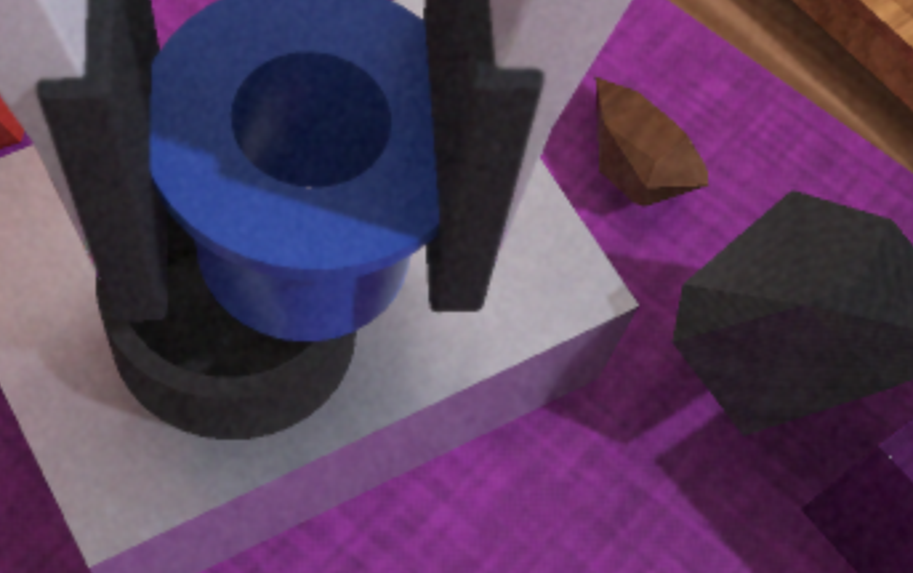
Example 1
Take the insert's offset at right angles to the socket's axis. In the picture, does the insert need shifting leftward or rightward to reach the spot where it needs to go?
It needs shifting leftward.

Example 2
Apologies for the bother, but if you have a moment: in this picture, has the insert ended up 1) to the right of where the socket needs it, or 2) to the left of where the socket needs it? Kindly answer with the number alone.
1
